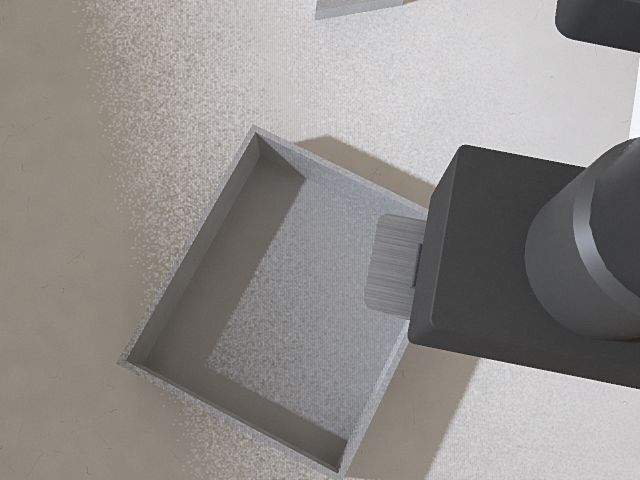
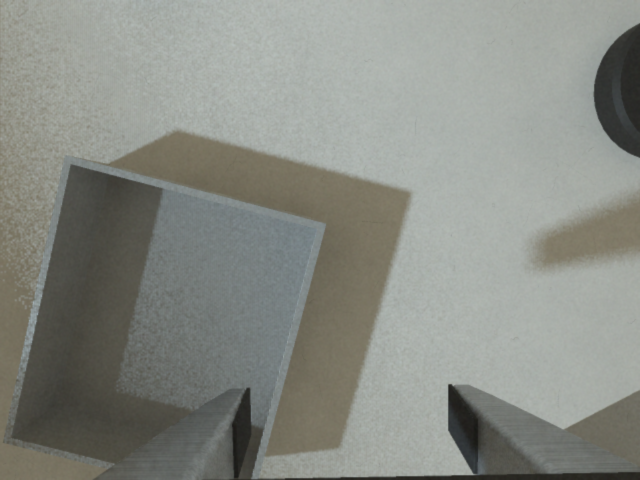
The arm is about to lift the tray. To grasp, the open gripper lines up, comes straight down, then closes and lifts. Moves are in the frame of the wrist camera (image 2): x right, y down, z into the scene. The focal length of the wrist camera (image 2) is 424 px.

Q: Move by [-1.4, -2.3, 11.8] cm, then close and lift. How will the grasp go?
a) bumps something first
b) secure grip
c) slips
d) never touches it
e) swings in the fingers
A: b

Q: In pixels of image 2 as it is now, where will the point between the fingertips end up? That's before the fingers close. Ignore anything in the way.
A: [315, 301]

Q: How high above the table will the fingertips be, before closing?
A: 0.7 cm

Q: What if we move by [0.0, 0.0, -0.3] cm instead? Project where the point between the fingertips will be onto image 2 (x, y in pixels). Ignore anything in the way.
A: [350, 412]

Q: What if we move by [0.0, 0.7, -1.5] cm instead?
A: [352, 448]
